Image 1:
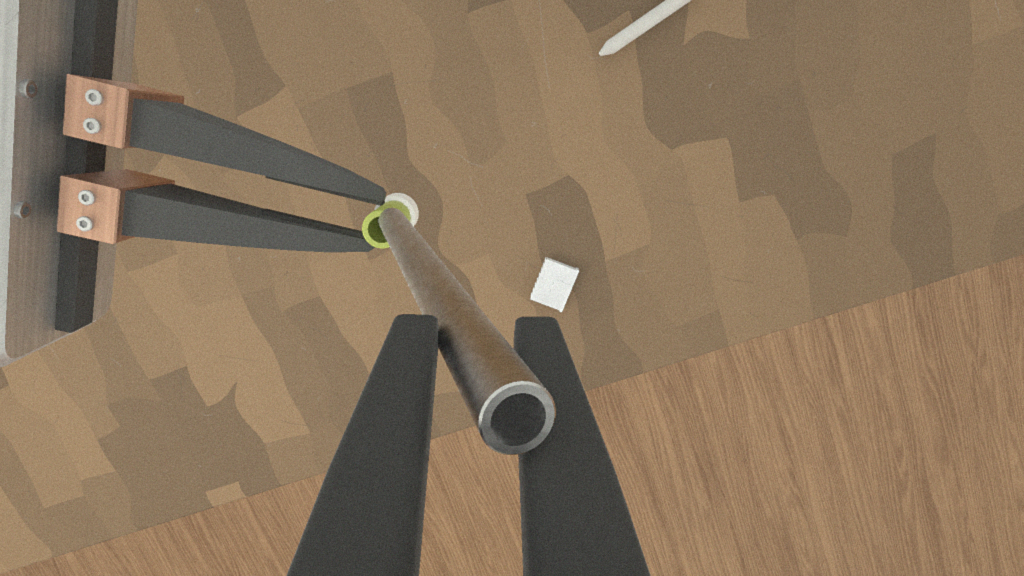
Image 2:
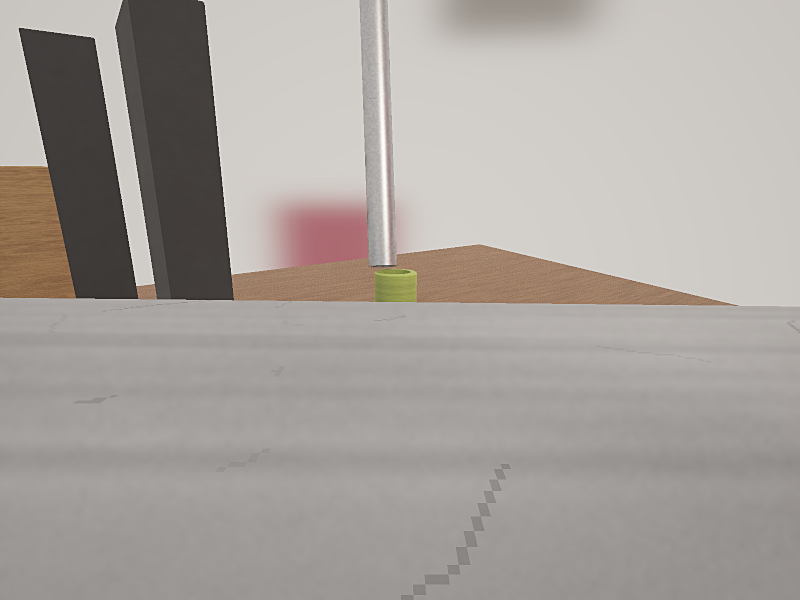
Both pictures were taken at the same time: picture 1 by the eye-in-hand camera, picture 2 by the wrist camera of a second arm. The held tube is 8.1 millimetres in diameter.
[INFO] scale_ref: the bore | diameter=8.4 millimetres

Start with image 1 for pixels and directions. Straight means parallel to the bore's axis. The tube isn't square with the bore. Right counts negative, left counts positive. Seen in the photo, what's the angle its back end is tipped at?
-13.7°
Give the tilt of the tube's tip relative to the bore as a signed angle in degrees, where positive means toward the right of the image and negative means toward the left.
-13.7°
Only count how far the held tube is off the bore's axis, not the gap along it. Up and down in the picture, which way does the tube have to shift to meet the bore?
Down
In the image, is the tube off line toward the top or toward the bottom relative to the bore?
Toward the top
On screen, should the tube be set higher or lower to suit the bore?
lower
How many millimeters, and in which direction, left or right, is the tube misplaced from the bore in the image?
4 mm, right
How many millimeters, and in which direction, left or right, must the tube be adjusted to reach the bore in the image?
4 mm, left
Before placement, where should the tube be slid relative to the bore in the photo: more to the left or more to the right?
It should be slid more to the left.
